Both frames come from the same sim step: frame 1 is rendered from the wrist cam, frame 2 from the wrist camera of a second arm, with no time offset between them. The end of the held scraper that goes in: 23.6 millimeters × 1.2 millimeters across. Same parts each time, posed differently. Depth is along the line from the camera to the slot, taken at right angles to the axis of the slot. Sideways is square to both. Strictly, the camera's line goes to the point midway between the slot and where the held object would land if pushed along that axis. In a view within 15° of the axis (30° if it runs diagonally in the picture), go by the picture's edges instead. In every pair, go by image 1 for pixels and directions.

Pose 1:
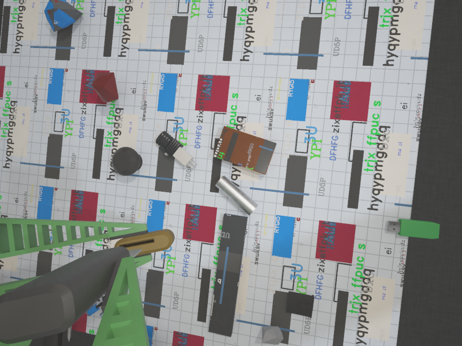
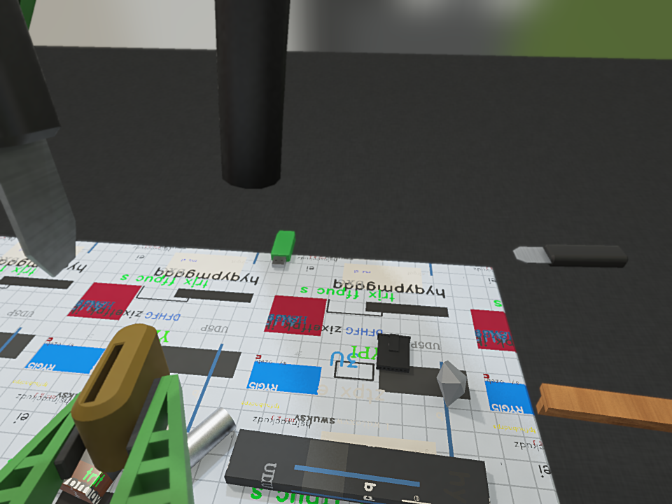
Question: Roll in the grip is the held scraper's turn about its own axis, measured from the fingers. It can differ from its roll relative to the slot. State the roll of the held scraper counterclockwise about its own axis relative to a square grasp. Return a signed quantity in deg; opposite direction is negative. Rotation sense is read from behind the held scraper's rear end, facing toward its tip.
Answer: 0
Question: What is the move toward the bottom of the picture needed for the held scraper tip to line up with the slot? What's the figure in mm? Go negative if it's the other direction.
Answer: 0.0
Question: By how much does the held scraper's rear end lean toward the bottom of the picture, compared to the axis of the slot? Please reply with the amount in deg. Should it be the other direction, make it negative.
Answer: 0
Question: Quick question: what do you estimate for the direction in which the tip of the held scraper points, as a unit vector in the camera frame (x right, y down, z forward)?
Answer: [-0.10, 0.09, 0.99]

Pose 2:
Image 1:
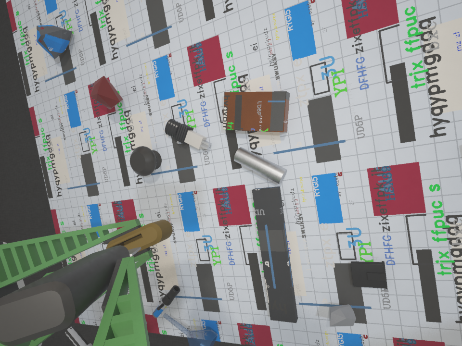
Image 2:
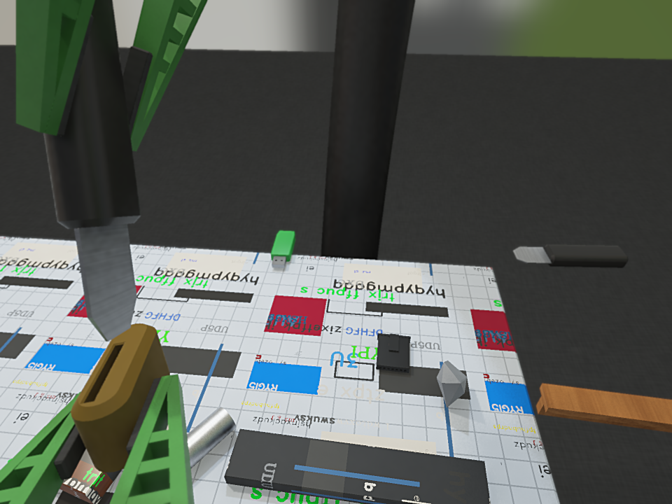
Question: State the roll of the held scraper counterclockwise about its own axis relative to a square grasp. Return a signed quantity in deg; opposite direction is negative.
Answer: 6
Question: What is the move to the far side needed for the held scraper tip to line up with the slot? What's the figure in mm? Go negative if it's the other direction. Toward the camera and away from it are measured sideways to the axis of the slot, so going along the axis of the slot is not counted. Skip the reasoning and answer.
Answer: 3.3
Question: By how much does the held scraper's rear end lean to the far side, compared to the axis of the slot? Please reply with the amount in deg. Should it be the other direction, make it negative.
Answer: -16
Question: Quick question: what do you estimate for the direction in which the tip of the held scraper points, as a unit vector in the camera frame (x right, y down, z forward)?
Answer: [-0.10, 0.09, 0.99]

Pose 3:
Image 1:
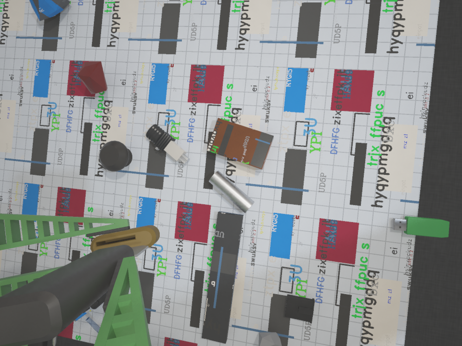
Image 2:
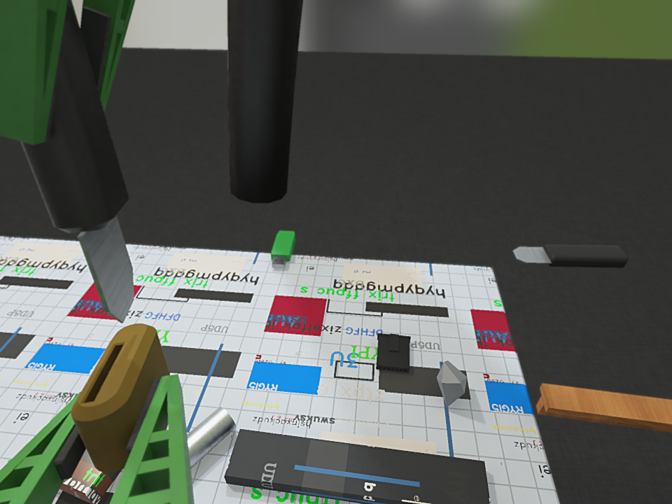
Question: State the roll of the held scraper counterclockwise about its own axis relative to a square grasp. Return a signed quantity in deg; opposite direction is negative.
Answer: 0
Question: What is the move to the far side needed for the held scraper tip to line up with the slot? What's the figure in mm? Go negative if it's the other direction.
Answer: 10.8
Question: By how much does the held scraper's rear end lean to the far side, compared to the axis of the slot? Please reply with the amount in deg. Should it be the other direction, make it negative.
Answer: 6
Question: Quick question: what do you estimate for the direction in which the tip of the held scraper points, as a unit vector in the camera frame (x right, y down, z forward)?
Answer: [-0.02, 0.05, 1.00]

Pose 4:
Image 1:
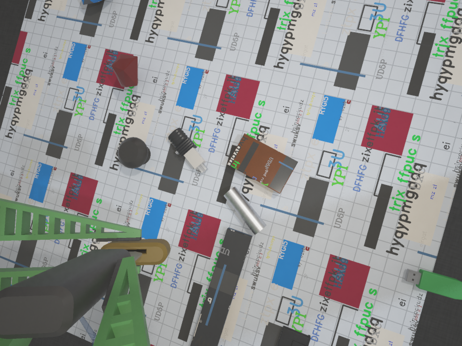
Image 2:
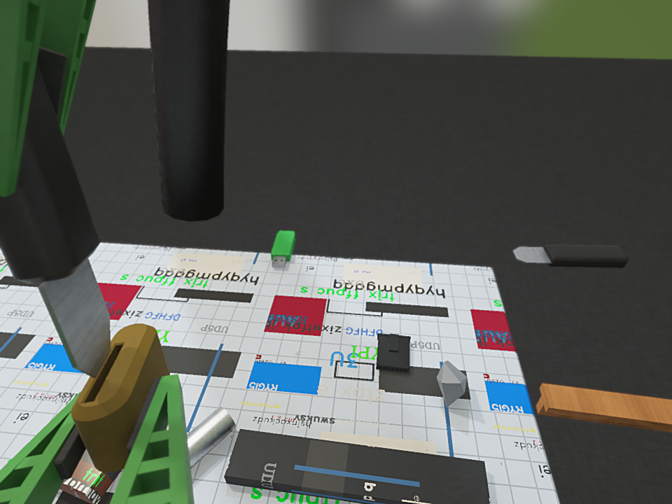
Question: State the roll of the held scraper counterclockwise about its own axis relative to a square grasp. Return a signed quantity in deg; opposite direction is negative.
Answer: -10
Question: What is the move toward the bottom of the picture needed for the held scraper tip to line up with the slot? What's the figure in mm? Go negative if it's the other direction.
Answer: 0.2
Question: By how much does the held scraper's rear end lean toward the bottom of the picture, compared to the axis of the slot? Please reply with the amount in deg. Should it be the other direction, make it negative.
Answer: 0
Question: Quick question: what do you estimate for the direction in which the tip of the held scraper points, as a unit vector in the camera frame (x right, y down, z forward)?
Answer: [-0.09, 0.10, 0.99]
